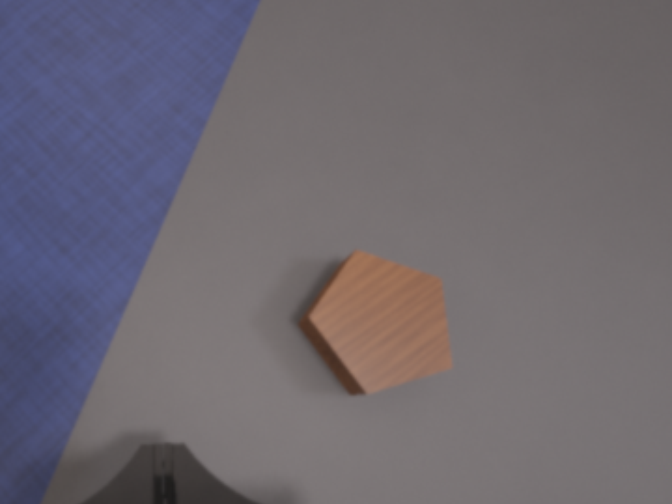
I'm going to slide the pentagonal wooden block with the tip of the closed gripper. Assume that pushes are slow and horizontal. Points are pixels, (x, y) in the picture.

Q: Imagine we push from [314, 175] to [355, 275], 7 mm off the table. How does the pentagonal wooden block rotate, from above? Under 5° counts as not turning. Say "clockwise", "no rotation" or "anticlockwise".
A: no rotation
